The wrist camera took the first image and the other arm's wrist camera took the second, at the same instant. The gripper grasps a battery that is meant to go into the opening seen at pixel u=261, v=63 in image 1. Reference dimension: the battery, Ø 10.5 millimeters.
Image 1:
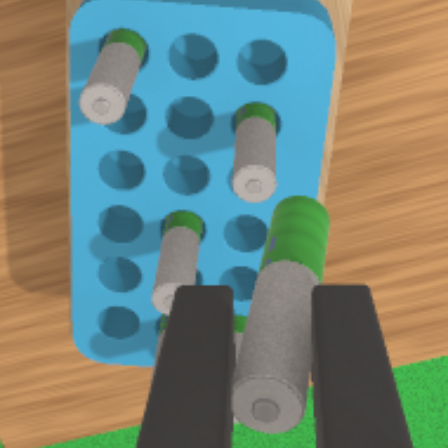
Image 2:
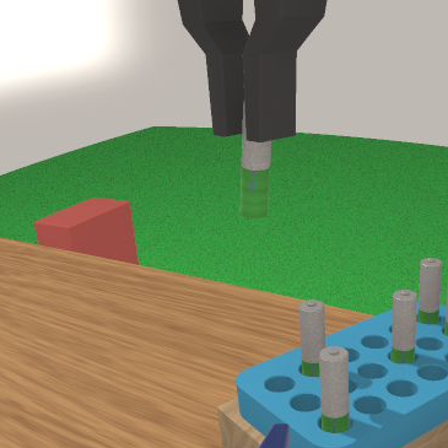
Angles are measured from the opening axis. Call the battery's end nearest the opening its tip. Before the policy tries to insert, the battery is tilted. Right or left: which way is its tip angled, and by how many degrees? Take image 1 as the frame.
Right, 8 degrees

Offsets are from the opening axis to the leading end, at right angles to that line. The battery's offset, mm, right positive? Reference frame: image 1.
7.6 mm

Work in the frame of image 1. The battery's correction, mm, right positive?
-7.6 mm

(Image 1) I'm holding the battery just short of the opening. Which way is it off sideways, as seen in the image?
Right.
